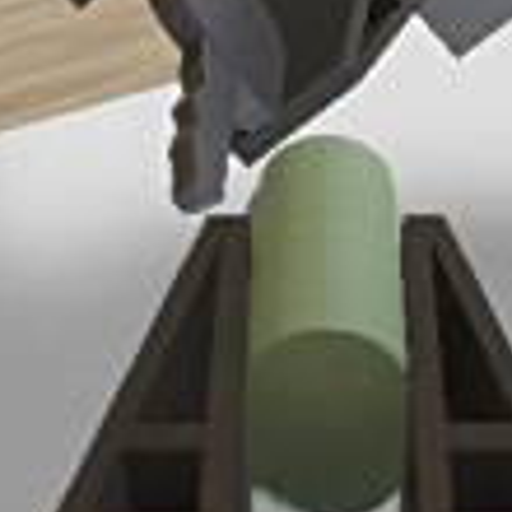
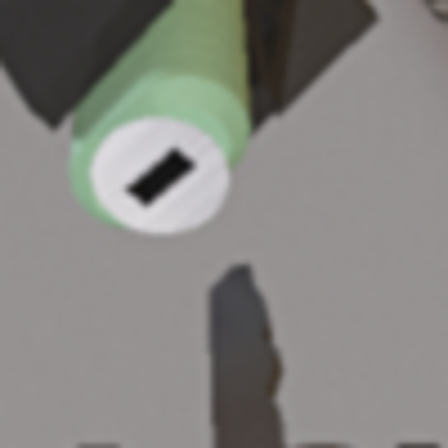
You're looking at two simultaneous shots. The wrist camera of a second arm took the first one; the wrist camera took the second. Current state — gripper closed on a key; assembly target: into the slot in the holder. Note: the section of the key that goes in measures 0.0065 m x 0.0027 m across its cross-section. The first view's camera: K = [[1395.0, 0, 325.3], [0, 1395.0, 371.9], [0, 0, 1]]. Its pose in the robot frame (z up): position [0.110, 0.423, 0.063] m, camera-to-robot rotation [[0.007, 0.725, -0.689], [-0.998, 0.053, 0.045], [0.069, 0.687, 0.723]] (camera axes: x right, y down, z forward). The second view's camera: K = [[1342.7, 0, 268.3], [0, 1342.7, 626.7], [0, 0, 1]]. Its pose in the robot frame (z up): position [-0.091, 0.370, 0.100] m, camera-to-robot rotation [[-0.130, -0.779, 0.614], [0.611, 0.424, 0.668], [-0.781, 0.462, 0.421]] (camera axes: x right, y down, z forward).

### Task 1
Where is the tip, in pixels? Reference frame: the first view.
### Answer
(188, 200)
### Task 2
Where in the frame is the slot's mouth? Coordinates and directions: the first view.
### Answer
(317, 222)
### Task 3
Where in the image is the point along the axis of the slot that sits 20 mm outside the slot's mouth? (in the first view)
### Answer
(318, 104)
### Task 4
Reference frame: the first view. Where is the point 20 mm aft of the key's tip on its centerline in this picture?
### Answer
(205, 86)
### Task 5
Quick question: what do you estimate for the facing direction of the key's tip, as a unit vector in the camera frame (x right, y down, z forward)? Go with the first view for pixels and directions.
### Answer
[-0.01, 0.65, -0.76]
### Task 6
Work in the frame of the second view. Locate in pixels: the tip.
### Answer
(243, 275)
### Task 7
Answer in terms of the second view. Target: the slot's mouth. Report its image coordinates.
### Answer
(160, 177)
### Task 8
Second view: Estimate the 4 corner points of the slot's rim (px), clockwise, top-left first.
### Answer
(122, 189), (175, 145), (199, 165), (146, 208)
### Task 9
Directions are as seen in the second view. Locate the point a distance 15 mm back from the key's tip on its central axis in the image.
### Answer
(249, 387)
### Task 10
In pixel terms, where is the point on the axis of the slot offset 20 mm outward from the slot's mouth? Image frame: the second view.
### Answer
(161, 328)
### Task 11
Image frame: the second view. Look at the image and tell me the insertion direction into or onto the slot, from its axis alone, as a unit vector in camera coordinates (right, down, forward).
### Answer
[-0.05, -0.82, 0.57]
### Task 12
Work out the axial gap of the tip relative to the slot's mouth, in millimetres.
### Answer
4
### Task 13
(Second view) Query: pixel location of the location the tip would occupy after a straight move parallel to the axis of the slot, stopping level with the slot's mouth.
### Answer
(241, 249)
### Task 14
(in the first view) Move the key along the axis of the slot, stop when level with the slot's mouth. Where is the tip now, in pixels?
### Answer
(185, 225)
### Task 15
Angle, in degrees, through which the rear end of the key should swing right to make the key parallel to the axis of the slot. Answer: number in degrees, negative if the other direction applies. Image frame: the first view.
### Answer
-0.5
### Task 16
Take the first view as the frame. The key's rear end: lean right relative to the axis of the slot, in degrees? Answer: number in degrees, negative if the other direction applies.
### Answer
0.5
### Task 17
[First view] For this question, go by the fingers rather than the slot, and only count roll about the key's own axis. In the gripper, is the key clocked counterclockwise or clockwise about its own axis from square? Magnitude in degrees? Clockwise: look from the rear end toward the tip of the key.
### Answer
11.3° counterclockwise
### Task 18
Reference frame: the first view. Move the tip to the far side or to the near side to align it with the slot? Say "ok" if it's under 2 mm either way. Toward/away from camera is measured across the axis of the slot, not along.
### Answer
ok
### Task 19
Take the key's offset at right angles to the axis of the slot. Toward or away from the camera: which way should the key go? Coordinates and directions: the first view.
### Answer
Toward the camera
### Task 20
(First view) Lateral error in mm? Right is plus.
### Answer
-11 mm
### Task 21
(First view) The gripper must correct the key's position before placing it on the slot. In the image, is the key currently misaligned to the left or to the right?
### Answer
To the left
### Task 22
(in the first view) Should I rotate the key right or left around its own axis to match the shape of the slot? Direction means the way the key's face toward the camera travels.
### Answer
right
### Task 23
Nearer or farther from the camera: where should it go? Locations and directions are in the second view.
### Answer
nearer
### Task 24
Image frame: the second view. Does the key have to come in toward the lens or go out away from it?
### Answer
in
